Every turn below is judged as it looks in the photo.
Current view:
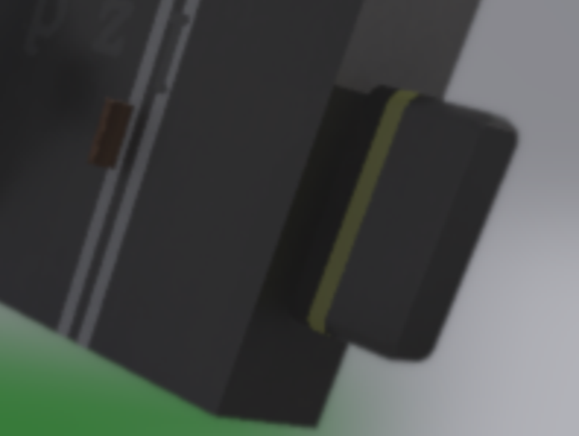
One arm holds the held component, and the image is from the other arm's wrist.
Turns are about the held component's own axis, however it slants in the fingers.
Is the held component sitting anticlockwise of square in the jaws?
Yes
